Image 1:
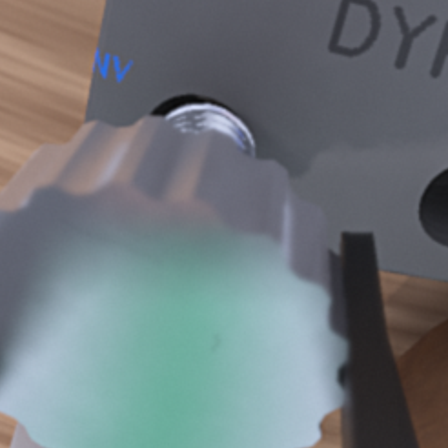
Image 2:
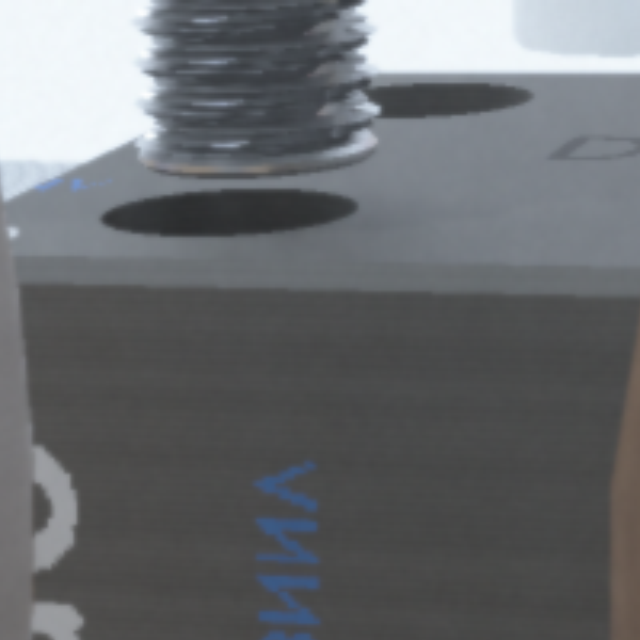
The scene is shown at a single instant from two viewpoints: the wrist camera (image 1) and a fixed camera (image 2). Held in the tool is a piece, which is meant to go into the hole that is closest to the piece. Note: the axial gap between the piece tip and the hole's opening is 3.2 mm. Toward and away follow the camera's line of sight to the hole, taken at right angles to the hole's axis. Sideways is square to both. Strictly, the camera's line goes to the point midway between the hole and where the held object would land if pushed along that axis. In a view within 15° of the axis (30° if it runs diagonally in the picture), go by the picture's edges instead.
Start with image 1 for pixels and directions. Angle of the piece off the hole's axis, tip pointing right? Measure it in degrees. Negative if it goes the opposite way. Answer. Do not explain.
0

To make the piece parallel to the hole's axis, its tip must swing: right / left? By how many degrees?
0°

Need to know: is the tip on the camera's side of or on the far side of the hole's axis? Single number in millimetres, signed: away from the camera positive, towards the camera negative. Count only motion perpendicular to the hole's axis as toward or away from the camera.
-1.2
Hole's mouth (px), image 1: (194, 144)
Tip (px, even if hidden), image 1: (204, 150)
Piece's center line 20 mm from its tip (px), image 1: (182, 217)
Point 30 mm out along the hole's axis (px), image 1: (157, 249)
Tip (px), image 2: (258, 159)
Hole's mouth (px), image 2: (228, 211)
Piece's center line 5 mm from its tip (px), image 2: (255, 80)
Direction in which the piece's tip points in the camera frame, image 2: [0.06, 0.93, 0.37]
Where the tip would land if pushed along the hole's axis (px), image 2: (260, 209)
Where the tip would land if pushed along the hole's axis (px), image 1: (207, 141)

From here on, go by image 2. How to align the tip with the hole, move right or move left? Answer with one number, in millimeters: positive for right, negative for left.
-2.0

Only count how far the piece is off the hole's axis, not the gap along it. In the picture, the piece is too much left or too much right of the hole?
Too much right
